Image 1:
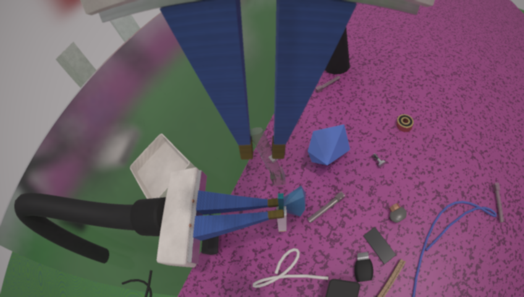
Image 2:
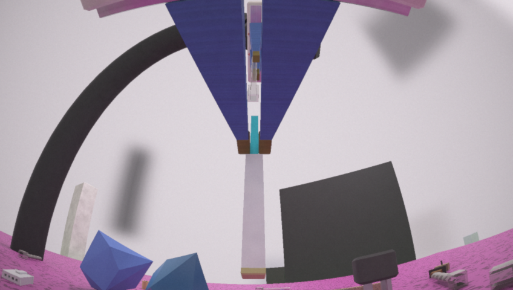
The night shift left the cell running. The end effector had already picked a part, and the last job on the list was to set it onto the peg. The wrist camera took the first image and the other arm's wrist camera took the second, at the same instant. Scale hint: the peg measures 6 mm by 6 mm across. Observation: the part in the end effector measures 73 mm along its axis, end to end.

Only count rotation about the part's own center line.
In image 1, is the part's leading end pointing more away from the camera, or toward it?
Away
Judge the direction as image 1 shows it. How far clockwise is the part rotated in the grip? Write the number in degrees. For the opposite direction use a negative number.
0
